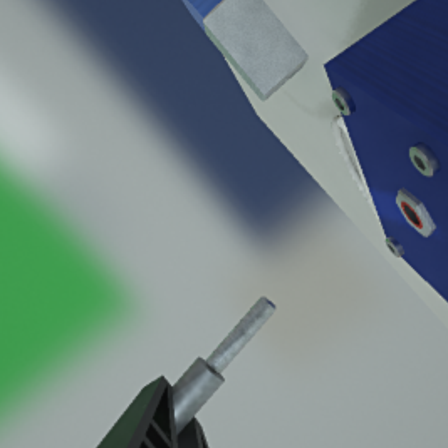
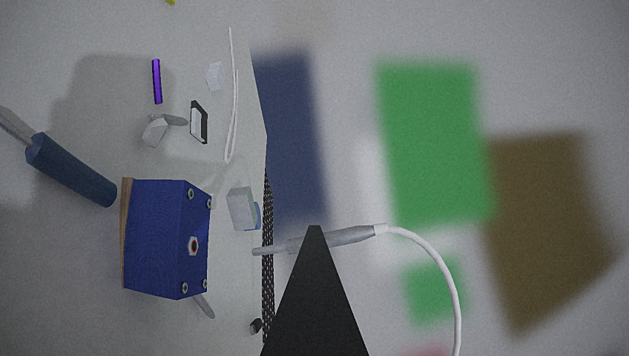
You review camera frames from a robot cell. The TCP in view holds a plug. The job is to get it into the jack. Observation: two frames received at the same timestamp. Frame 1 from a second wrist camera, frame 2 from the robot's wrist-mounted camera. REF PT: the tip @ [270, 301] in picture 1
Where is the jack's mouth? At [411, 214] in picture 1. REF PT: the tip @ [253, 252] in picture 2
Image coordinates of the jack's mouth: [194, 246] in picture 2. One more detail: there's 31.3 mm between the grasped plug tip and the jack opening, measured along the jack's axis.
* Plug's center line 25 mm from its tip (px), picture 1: [188, 394]
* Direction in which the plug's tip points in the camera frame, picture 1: [0.64, -0.76, -0.08]
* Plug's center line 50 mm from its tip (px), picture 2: [359, 233]
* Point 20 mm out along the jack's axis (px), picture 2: [230, 249]
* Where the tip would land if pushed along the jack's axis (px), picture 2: [194, 247]
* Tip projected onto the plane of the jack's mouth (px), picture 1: [409, 211]
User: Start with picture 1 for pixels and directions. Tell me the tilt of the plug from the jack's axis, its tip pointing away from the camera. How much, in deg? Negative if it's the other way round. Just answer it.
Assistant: 0.0
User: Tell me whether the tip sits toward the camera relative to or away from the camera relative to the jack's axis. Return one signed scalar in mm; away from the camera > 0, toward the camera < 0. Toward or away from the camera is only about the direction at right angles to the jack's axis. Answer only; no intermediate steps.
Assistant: 0
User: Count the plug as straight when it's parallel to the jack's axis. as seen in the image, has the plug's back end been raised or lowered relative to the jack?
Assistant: it's been lowered.
